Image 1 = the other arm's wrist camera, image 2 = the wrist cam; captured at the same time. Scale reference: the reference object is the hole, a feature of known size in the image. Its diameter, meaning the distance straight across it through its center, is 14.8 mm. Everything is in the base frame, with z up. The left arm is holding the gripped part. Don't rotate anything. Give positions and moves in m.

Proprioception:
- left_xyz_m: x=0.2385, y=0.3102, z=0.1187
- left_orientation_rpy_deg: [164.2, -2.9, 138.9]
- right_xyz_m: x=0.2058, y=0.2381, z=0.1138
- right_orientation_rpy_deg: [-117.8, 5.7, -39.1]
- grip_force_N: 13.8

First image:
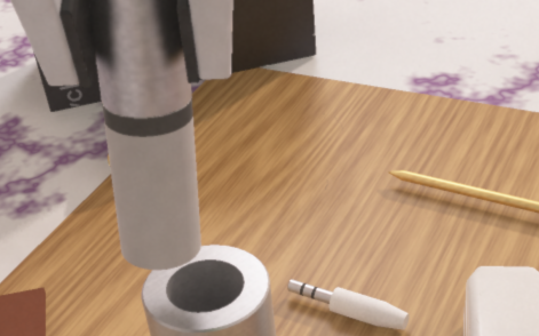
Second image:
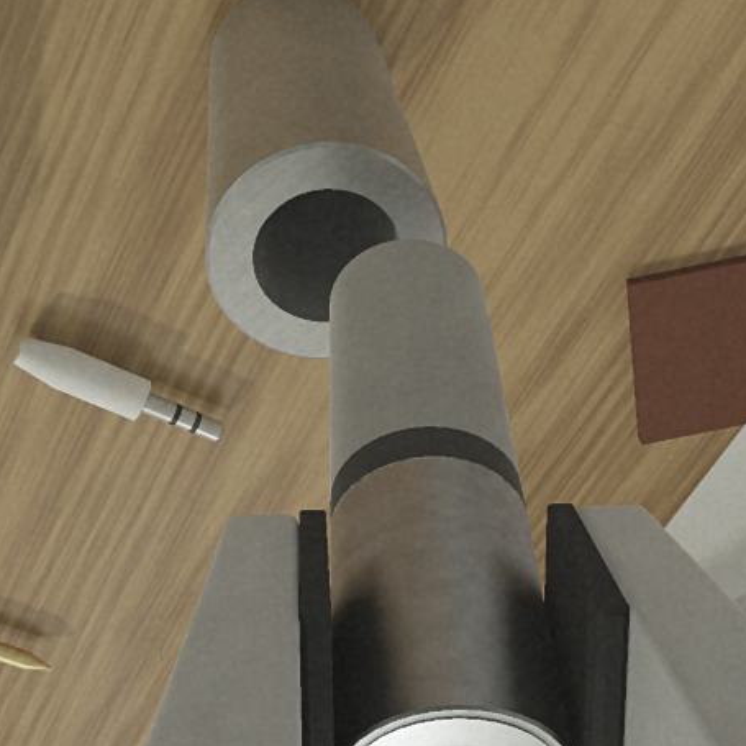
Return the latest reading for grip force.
13.8 N
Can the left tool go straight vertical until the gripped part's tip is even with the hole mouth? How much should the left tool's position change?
x=0.0000, y=0.0000, z=-0.0094
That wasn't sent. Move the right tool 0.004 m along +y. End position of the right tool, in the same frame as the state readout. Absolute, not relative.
x=0.2058, y=0.2421, z=0.1138
